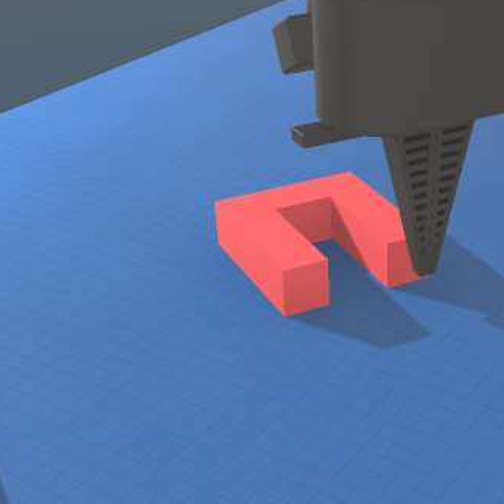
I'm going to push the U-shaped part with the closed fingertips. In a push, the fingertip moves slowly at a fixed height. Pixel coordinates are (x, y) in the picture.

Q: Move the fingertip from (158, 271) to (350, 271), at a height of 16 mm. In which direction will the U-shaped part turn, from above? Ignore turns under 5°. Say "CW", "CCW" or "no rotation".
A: CCW
